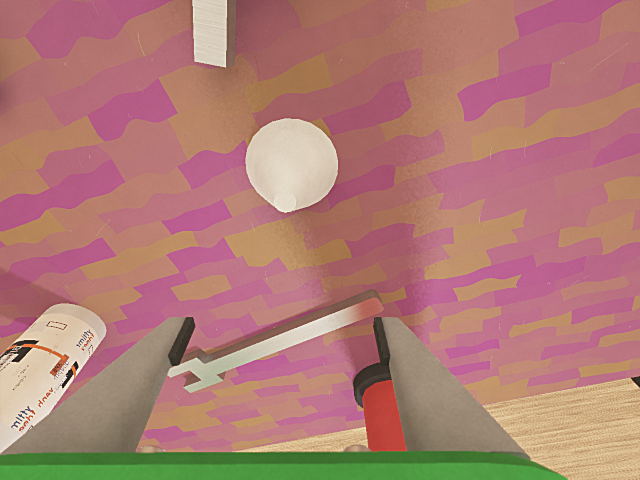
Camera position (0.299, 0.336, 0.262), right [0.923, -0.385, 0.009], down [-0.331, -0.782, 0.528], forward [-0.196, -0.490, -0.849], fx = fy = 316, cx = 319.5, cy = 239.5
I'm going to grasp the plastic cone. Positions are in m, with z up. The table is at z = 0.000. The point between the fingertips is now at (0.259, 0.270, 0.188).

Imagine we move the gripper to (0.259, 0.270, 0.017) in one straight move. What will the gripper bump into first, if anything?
The plastic cone

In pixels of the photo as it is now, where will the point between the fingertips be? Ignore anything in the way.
(303, 158)

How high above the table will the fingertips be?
0.017 m

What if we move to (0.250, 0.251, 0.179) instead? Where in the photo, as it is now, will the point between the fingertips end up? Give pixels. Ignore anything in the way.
(285, 342)

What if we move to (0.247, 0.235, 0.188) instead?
(295, 387)

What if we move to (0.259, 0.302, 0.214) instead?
(204, 313)

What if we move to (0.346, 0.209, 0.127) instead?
(491, 264)

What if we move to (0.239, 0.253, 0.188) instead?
(254, 367)

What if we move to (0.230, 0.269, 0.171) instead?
(220, 309)

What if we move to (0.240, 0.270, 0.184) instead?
(236, 327)

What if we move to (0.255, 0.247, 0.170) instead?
(301, 327)
